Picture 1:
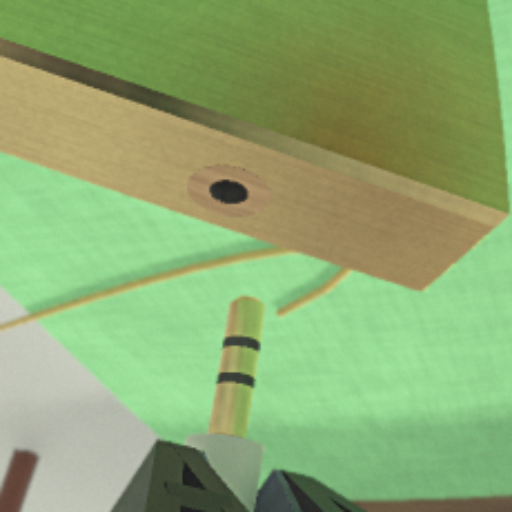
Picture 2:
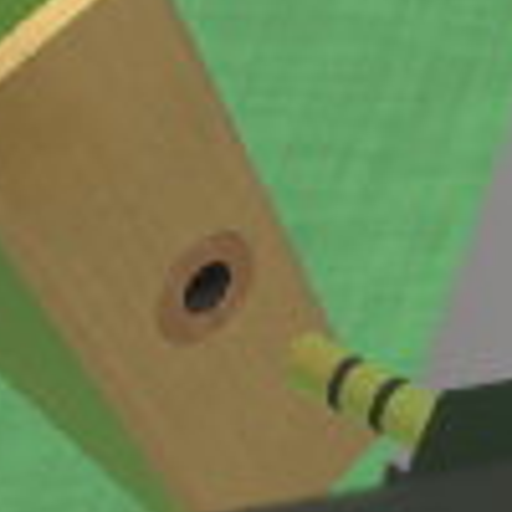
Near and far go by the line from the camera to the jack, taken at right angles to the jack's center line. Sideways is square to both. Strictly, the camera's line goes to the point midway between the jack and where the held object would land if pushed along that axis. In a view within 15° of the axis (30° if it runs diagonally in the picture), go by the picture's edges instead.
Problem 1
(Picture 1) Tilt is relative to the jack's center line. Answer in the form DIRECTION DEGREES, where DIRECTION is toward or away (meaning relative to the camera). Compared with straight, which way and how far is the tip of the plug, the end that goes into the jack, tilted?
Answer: toward 7.2

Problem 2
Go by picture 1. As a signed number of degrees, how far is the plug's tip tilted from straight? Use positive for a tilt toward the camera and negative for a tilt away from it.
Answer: +7.2°

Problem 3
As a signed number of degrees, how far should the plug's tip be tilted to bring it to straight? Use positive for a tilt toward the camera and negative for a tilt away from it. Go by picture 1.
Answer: -7.2°

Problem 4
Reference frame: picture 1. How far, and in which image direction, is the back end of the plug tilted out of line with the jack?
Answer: 2.5° to the right

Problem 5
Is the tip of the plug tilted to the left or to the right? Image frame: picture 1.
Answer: The tip is tilted to the left.

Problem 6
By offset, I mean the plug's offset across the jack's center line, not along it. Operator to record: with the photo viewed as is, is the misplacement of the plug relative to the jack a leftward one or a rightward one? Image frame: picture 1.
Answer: Rightward
